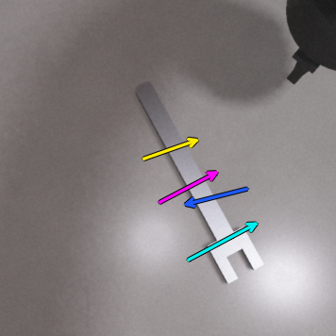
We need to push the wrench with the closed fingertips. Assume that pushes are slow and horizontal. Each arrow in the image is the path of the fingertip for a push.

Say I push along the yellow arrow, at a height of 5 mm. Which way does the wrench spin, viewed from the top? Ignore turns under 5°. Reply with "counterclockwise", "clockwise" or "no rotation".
clockwise
